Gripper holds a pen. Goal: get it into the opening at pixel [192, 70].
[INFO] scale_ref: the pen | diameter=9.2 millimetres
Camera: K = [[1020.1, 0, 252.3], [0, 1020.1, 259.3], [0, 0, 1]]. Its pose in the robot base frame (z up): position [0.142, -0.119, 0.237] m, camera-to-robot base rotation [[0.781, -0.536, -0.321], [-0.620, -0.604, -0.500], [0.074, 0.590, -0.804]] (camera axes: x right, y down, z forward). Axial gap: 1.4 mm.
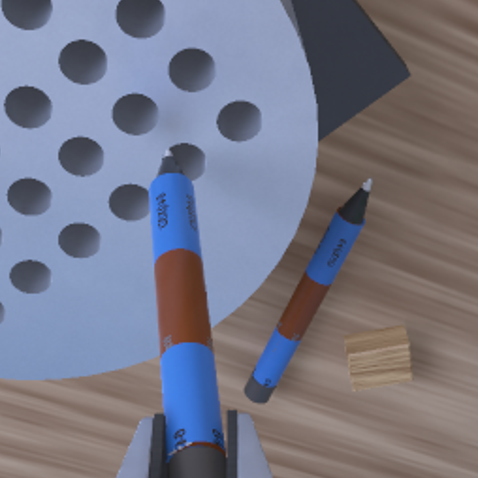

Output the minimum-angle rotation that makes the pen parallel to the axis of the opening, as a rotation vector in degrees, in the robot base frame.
[-6, 2, 0]

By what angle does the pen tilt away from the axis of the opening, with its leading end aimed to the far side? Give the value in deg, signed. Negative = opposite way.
-6

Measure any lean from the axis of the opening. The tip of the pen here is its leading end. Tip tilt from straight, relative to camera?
6° toward the camera.

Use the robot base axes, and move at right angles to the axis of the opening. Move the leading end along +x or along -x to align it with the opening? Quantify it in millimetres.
+x, 15.7 mm

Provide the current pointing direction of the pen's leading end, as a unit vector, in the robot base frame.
[0.03, 0.11, -0.99]

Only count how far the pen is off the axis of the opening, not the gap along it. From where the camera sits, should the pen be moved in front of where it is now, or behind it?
in front

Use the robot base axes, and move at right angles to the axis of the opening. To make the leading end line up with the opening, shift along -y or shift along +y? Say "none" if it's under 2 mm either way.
+y

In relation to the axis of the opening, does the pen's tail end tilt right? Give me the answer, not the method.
Yes

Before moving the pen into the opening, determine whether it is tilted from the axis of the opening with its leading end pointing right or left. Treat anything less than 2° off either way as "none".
Left

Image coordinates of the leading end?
(167, 151)

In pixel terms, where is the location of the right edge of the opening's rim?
(216, 69)

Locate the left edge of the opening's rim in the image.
(168, 70)

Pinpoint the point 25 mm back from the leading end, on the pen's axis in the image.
(174, 227)

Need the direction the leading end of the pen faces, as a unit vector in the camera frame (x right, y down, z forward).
[-0.12, -0.67, 0.73]

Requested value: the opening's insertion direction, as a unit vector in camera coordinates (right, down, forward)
[-0.07, -0.59, 0.80]

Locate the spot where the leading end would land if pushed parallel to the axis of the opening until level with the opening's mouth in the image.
(167, 148)

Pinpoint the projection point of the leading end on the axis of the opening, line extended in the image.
(192, 73)

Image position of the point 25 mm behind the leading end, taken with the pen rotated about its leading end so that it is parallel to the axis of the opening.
(168, 216)
